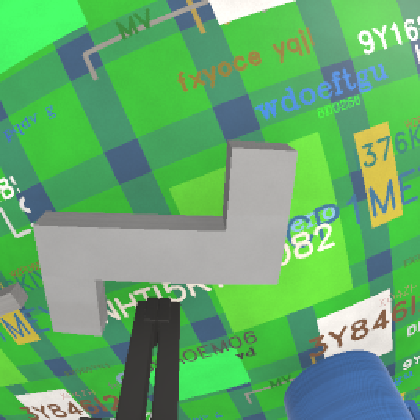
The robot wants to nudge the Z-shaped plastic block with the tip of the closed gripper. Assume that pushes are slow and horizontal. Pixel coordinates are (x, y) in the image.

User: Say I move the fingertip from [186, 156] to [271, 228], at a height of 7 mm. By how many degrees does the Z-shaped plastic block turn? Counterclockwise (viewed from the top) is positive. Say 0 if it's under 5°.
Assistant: -25
